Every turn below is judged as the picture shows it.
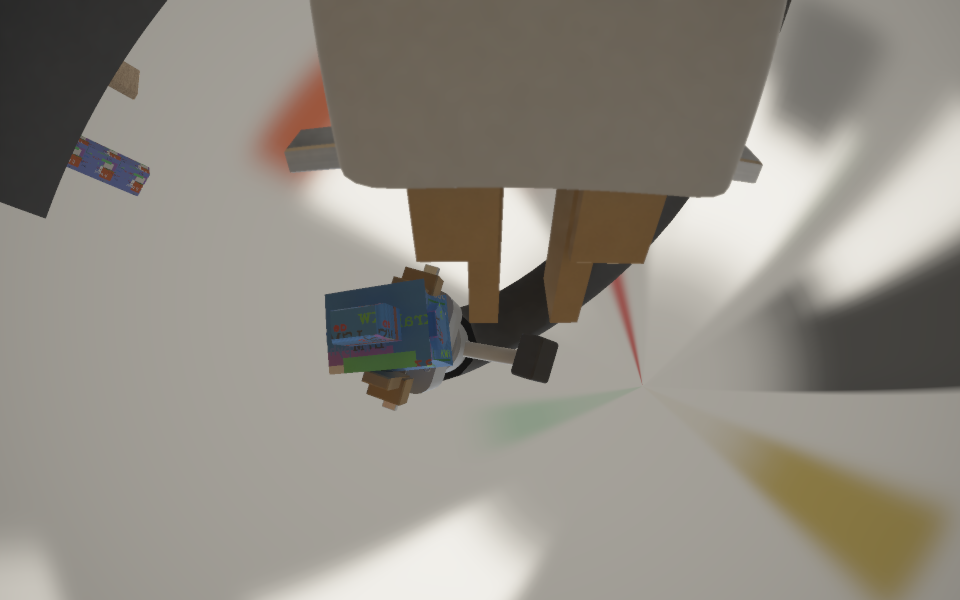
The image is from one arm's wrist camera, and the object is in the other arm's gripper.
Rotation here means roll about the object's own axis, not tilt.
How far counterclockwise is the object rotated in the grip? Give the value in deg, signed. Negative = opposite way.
23
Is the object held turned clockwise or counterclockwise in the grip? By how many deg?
counterclockwise, 23°
